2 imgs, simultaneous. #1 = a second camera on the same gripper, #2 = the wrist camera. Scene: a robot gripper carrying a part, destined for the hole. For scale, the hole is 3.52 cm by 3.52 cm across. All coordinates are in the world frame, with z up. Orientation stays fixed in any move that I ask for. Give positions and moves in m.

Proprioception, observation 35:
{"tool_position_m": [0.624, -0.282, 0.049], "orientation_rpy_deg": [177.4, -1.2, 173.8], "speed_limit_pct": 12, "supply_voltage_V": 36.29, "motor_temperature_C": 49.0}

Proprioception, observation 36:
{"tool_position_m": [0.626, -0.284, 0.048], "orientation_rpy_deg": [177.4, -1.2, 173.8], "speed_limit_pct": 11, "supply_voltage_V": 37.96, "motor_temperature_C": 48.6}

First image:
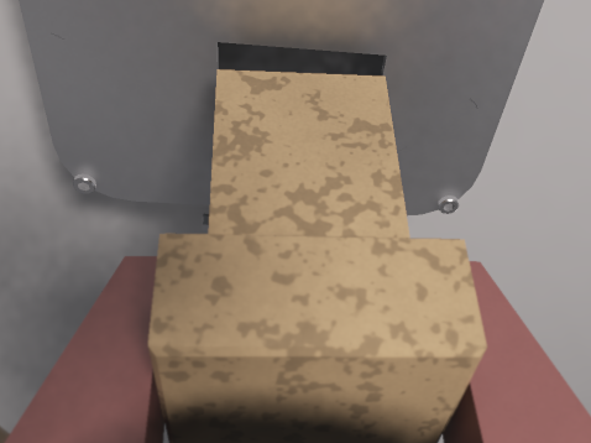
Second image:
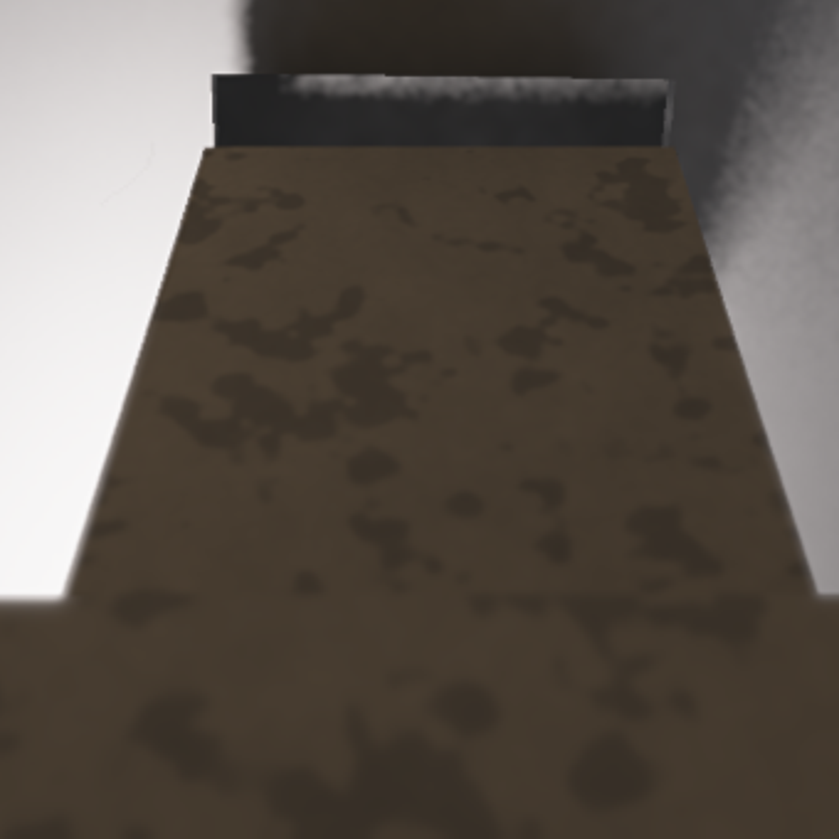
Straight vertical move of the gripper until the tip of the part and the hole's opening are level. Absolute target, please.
[0.626, -0.284, 0.041]

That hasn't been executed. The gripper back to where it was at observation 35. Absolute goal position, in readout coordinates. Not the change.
[0.624, -0.282, 0.049]
